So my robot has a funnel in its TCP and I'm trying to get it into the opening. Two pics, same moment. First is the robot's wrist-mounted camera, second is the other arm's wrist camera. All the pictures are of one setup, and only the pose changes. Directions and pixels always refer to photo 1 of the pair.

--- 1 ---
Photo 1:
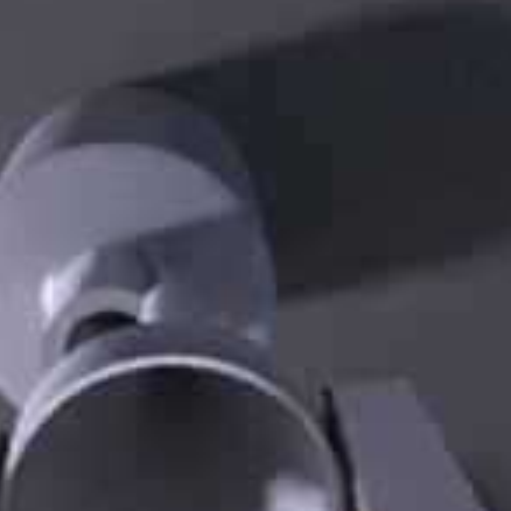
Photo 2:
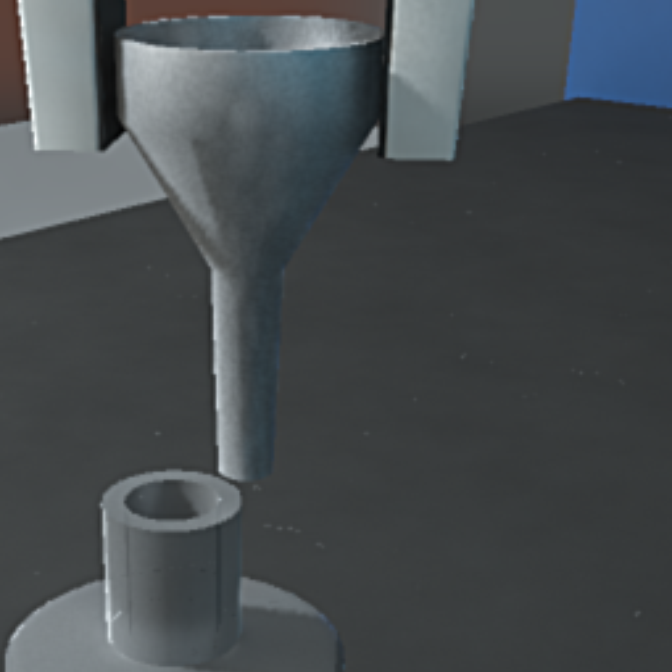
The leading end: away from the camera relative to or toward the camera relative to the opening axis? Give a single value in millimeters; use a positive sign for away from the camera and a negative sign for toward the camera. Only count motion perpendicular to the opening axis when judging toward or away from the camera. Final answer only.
-9
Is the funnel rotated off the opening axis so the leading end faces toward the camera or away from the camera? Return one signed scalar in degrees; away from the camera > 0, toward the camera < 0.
-1
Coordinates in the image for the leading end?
[171, 308]
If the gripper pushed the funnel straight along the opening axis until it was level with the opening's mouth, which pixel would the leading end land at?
[171, 302]

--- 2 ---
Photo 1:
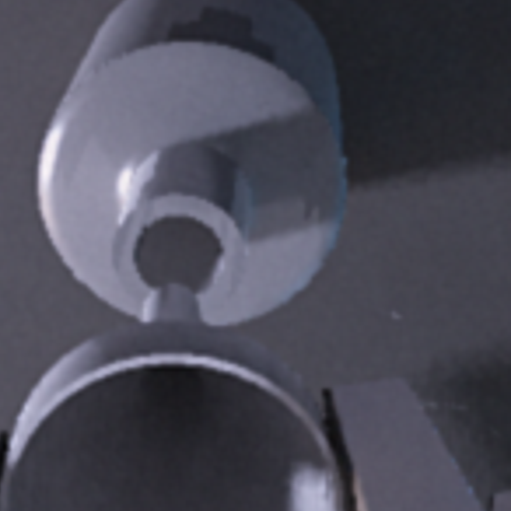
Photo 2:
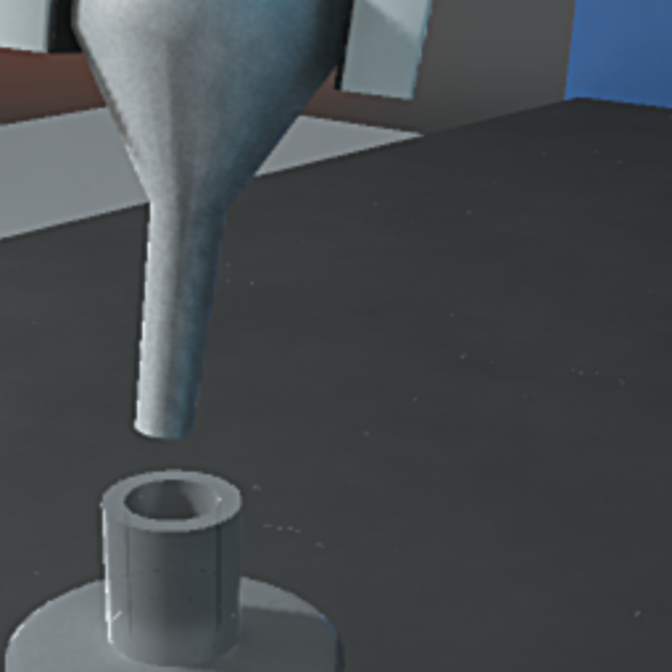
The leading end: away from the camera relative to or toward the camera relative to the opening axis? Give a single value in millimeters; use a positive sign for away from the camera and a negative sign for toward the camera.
3
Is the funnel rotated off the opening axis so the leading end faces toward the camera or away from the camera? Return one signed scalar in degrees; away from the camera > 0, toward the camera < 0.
9
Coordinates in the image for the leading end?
[172, 310]
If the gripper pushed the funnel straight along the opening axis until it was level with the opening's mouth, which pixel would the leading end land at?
[179, 273]
